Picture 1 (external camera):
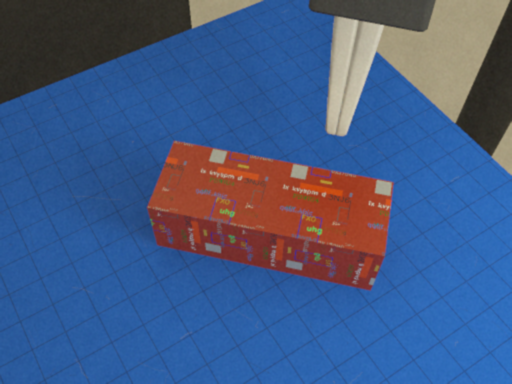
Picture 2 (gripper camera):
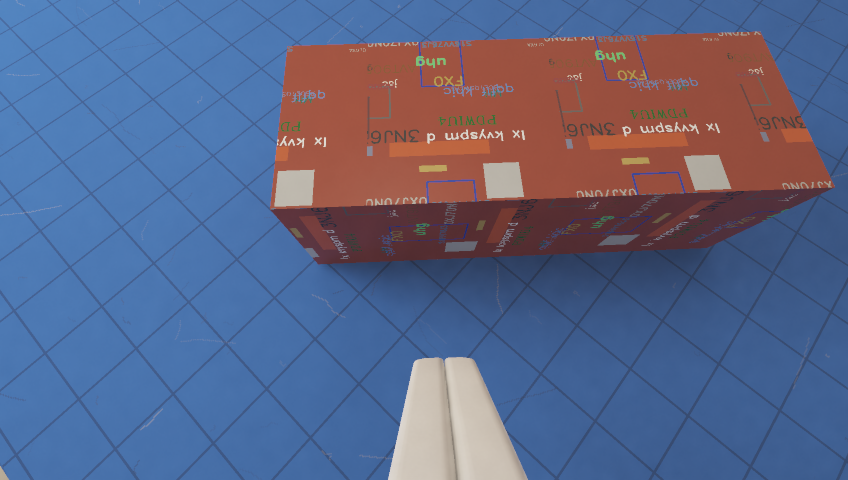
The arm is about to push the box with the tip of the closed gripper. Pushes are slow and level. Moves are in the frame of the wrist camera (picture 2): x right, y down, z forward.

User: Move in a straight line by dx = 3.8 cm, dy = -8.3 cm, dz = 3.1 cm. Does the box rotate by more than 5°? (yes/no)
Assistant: no

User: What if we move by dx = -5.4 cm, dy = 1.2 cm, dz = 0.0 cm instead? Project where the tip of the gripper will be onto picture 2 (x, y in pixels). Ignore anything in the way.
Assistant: (223, 421)
